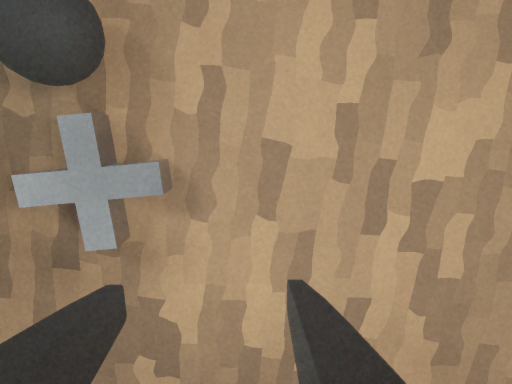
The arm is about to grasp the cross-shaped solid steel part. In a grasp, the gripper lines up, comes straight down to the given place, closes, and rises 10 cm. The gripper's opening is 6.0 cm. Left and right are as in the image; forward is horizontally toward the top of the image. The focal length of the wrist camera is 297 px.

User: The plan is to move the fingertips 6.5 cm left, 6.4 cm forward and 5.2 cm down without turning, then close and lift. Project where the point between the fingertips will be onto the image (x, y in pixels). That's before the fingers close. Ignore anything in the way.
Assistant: (86, 126)

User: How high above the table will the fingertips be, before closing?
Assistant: 0.8 cm

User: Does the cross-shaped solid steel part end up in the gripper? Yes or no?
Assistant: Yes
